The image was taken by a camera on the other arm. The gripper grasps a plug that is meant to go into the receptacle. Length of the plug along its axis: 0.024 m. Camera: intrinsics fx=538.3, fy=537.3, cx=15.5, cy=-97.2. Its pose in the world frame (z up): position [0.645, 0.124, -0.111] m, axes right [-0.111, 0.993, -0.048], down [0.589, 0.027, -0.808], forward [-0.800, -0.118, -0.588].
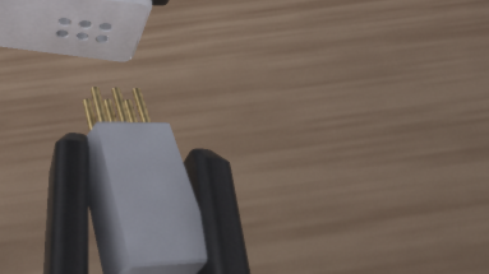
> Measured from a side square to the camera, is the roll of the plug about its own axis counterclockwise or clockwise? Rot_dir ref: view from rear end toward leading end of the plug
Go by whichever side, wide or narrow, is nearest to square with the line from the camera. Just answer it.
clockwise

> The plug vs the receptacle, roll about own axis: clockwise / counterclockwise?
clockwise

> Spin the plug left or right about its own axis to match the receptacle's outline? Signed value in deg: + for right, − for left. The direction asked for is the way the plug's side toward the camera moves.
-12

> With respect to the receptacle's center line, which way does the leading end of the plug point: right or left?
left

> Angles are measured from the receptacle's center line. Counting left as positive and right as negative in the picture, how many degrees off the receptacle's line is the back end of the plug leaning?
-13°

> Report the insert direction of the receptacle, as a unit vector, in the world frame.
[-1.00, 0.00, 0.09]

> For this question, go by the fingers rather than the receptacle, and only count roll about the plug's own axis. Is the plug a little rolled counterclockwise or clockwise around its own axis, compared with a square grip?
clockwise

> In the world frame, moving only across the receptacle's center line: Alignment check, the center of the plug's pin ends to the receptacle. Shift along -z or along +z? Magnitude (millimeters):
0 mm

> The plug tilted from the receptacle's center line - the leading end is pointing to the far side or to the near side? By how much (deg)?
near side, 2°

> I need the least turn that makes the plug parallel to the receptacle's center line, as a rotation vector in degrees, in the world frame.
[-1, -1, -13]

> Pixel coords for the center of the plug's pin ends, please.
[111, 95]

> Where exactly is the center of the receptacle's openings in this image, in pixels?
[83, 30]

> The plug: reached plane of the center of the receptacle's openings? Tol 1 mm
no

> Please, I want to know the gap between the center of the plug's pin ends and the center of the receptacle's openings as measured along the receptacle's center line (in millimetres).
11 mm

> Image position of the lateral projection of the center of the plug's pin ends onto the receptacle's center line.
[82, 92]

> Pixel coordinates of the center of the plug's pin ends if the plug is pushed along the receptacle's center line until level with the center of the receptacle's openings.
[109, 33]
